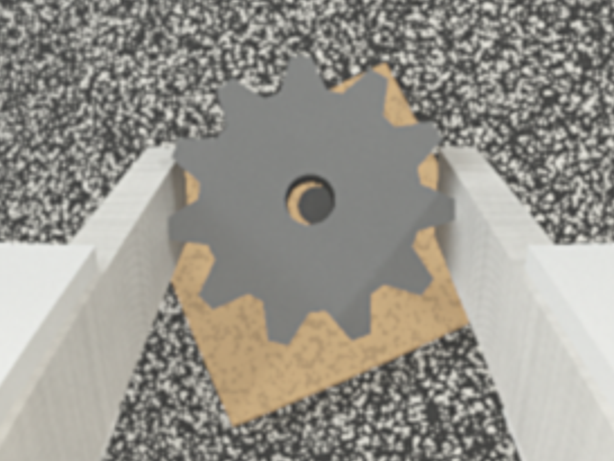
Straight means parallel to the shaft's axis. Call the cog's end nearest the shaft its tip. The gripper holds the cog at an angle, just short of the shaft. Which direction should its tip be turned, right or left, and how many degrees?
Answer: Right, 10 degrees

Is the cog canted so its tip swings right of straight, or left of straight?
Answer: Left

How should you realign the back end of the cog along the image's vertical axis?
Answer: Tilt it up

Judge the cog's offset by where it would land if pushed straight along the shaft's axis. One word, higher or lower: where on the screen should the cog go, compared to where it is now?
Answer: higher
